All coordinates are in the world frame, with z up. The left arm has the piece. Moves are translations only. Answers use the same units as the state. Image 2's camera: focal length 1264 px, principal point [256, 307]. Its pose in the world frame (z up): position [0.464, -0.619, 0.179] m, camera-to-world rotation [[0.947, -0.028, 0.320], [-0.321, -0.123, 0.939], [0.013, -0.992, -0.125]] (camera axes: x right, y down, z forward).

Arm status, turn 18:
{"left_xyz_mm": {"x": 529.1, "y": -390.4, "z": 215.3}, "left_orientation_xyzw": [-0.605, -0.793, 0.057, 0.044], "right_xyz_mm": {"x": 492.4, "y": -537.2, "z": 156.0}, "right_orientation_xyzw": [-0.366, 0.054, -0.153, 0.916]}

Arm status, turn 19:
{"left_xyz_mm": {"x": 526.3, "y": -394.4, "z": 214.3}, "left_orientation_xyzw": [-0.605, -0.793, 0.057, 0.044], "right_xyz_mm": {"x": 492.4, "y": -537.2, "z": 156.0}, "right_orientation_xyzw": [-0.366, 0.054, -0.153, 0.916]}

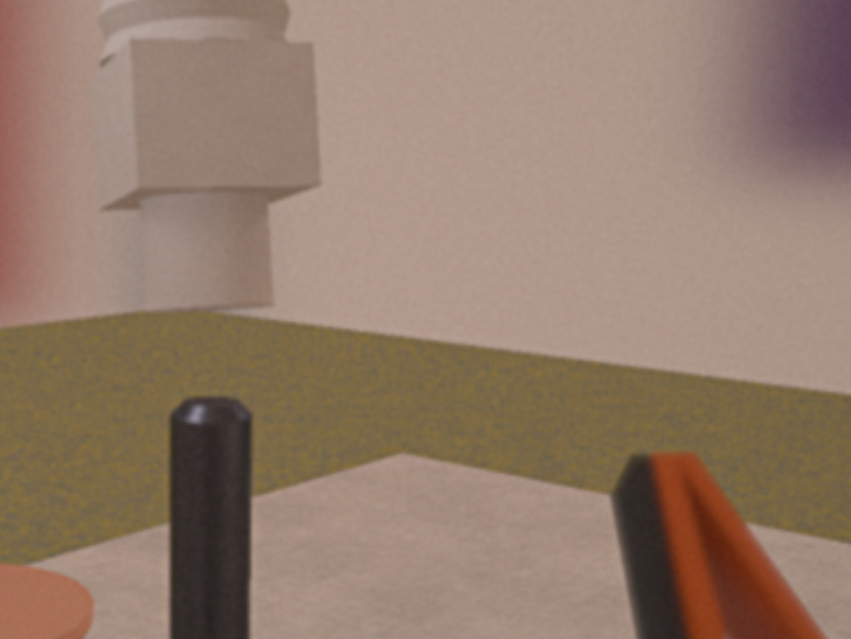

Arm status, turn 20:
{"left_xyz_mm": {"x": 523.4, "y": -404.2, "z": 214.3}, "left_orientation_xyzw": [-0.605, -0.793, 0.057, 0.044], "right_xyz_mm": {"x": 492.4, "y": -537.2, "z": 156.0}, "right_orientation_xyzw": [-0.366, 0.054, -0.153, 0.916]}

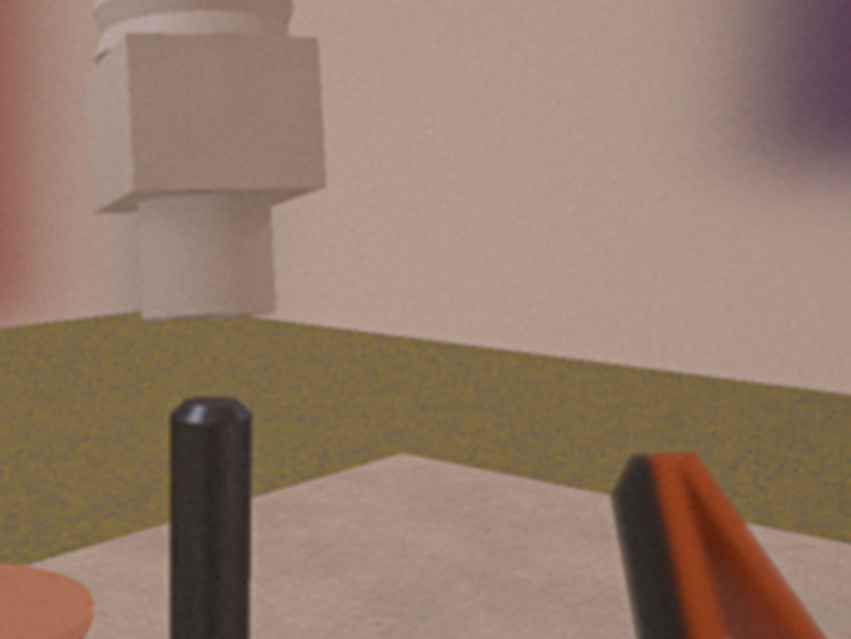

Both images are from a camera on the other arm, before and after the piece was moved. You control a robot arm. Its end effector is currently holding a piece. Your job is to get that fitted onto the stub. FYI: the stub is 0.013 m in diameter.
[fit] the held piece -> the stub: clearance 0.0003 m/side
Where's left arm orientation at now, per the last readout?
[-0.605, -0.793, 0.057, 0.044]
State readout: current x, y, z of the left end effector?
{"x": 523.4, "y": -404.2, "z": 214.3}
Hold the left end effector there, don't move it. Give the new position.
{"x": 523.4, "y": -404.2, "z": 214.3}
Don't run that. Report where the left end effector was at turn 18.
{"x": 529.1, "y": -390.4, "z": 215.3}
